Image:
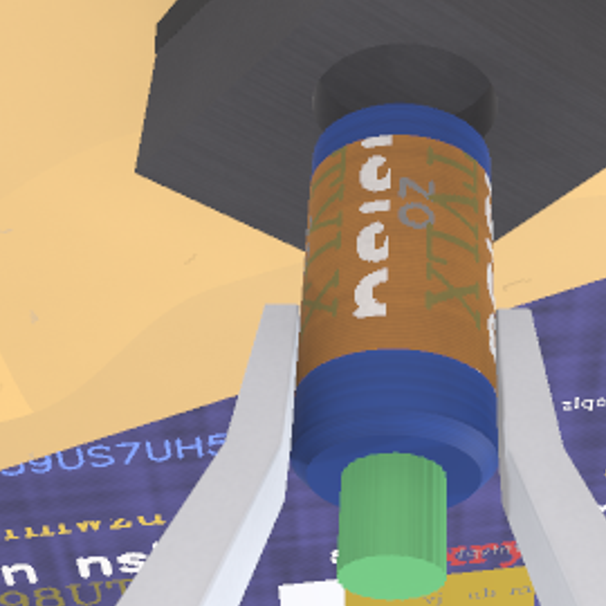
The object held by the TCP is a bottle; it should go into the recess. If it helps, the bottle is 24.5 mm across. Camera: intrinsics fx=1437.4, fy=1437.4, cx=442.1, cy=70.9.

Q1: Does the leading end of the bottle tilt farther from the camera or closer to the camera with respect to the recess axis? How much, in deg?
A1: 0°
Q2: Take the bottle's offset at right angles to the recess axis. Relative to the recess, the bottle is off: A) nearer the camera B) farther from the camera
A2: B
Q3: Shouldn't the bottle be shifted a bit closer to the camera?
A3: Yes
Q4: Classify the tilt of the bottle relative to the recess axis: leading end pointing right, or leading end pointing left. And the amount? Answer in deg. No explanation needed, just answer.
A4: 0°
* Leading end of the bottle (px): [401, 150]
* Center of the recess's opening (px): [404, 107]
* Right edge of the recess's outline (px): [497, 109]
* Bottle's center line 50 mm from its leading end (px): [393, 486]
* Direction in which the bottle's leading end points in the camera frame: [0.00, -0.74, 0.67]
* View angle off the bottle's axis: 51°
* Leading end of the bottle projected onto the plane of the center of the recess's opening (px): [402, 124]
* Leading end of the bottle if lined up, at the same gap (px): [404, 133]
